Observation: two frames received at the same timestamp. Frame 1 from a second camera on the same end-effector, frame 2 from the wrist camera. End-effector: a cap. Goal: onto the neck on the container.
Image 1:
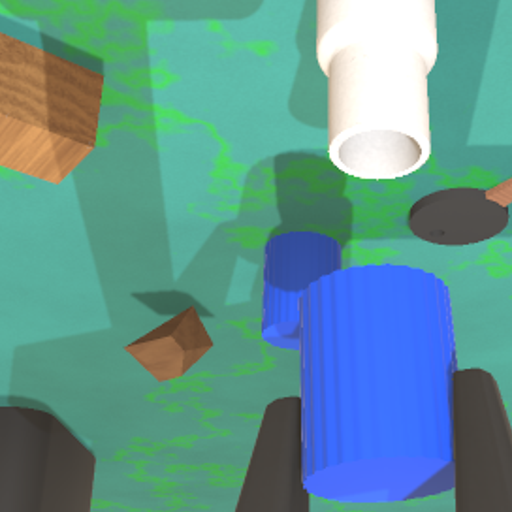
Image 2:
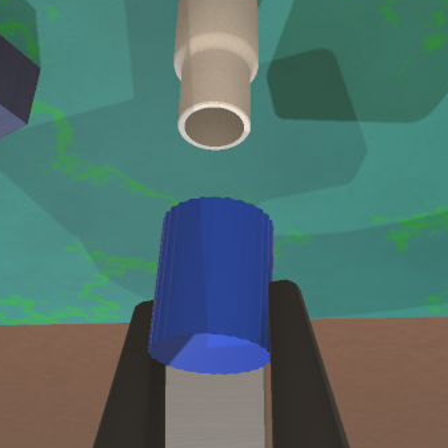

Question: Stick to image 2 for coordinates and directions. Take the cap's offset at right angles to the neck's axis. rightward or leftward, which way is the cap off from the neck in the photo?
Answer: rightward
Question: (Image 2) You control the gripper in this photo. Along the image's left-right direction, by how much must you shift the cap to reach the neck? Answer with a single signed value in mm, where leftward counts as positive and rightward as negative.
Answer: +1.3 mm
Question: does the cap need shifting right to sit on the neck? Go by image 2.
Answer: no
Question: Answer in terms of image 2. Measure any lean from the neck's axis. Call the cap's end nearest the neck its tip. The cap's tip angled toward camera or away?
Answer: toward
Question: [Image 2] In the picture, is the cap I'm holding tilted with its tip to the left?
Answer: No
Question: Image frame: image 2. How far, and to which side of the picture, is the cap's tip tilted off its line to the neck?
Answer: 2° to the right
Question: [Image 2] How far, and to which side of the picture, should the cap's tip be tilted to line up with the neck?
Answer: 2° to the left
